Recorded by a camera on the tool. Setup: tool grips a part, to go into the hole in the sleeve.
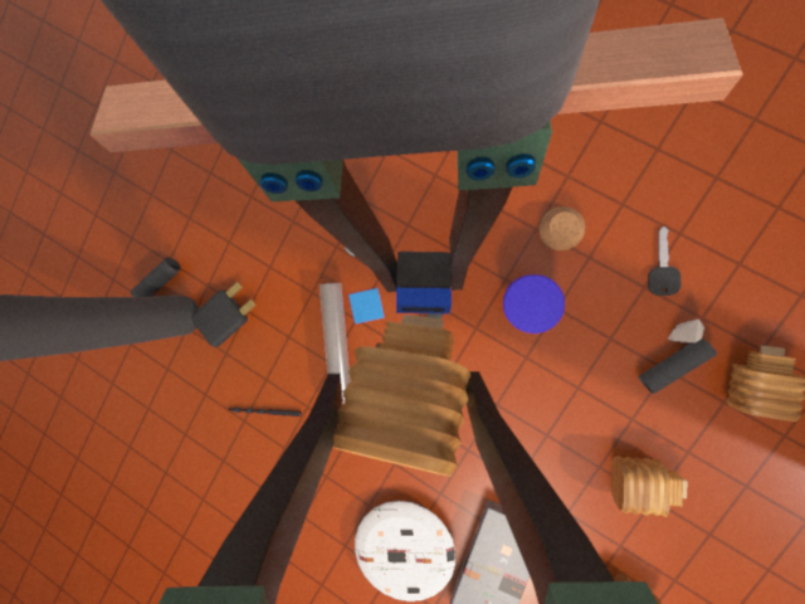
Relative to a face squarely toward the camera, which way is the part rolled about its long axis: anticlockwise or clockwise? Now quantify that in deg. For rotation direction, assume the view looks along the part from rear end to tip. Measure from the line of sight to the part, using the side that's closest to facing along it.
anticlockwise, 14°

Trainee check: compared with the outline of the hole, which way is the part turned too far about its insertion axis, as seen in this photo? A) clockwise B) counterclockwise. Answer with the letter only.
B

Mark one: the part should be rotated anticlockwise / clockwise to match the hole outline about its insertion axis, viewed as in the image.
clockwise

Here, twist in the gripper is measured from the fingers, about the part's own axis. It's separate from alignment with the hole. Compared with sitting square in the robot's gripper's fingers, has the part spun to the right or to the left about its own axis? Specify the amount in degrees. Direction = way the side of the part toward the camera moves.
left, 12°

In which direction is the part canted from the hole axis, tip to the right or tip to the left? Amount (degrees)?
right, 12°

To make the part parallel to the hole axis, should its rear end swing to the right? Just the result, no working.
yes

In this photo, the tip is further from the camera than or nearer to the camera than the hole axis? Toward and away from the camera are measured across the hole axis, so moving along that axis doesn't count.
nearer

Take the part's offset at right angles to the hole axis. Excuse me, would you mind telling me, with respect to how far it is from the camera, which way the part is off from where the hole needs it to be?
Too near the camera

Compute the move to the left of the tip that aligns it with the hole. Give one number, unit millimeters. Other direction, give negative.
0.1
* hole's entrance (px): (423, 309)
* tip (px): (423, 318)
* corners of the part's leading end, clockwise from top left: (404, 314), (442, 319), (443, 322), (405, 317)
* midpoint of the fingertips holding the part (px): (403, 386)
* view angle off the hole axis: 68°
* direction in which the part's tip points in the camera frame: [0.22, -0.90, 0.39]
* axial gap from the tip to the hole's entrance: 4.3 mm
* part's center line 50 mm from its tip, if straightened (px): (423, 462)
